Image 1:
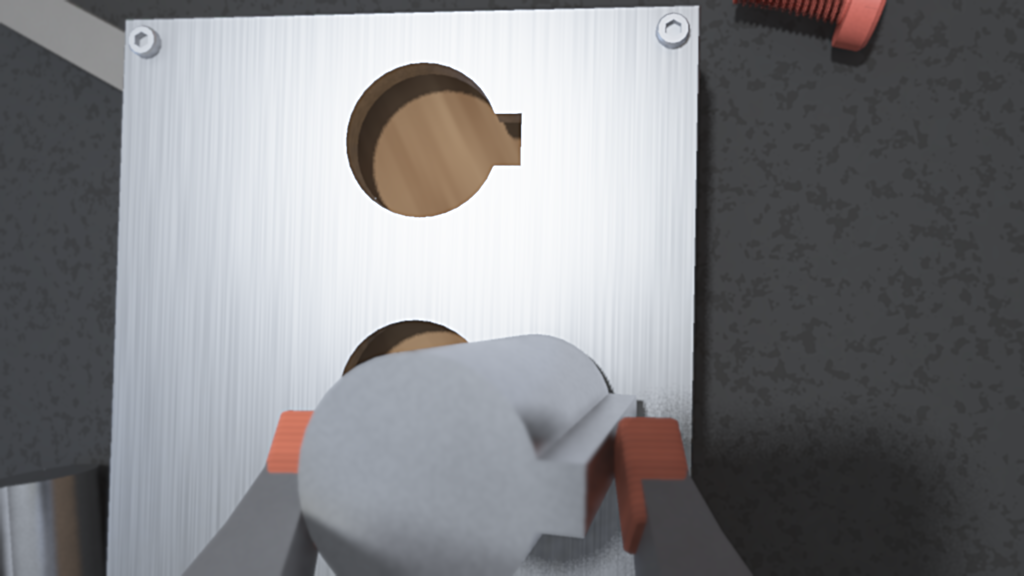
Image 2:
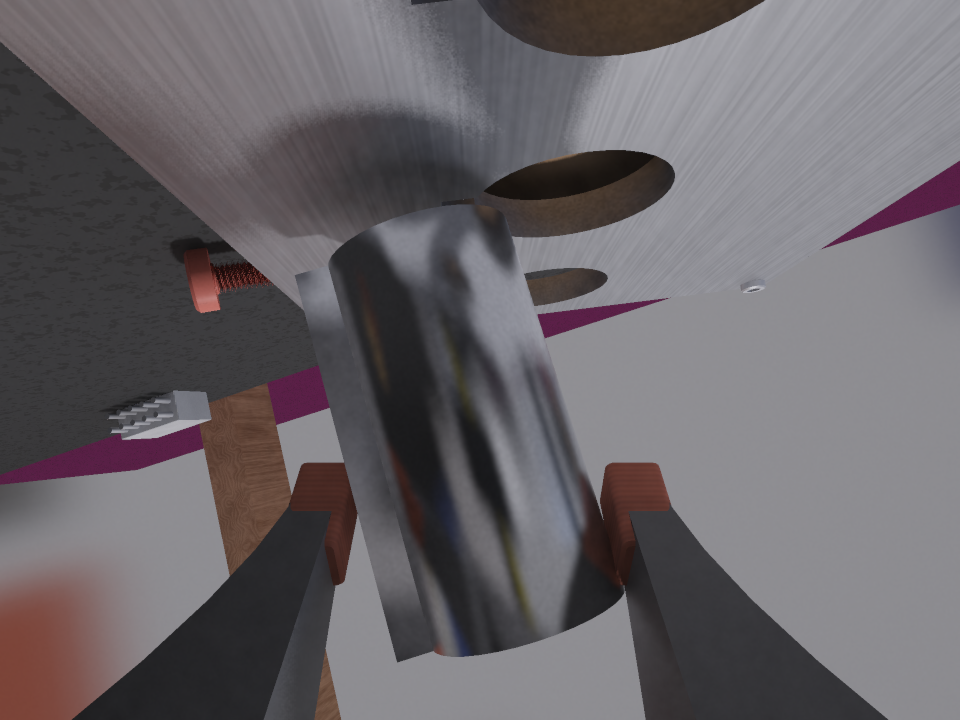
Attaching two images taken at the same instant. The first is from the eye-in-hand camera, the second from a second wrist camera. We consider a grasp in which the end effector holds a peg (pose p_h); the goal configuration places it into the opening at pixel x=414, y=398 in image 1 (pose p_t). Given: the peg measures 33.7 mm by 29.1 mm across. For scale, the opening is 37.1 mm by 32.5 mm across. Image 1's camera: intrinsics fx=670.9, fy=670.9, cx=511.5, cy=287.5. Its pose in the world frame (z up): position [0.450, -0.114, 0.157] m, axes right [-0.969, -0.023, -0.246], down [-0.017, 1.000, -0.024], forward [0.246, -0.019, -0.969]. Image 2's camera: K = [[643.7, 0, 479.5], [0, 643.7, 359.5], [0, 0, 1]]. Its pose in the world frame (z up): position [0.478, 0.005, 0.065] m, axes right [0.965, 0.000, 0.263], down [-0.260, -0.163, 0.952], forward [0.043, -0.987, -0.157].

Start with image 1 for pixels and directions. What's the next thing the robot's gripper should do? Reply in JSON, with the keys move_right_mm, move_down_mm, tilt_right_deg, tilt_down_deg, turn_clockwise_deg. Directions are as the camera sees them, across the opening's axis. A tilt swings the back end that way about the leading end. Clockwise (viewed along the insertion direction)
{"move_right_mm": -25.3, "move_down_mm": -0.9, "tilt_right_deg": 9, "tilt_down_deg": 1, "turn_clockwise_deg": 0}
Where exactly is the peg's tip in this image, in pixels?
[535, 408]
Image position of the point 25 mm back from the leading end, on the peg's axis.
[498, 431]
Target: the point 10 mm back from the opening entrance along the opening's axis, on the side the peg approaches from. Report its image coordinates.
[401, 406]
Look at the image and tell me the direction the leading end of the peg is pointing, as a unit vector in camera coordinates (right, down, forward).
[0.27, 0.03, 0.96]
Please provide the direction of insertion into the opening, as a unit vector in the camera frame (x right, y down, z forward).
[0.11, 0.02, 0.99]
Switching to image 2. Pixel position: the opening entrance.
[571, 200]
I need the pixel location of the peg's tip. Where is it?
[418, 248]
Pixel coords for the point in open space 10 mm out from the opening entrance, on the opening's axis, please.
[580, 259]
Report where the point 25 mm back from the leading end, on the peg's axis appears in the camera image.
[463, 398]
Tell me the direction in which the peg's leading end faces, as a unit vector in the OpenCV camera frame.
[-0.29, -0.95, 0.15]
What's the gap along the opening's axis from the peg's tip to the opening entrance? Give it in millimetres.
5.0 mm
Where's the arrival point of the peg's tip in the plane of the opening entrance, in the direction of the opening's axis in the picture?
[415, 218]
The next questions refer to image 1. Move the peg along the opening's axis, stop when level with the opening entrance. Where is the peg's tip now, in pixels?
[537, 404]
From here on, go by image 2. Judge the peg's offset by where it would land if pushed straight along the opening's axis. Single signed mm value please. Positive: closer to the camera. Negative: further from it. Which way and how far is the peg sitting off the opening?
2.2
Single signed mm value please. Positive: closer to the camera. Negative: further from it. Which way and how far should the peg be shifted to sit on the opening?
-2.2
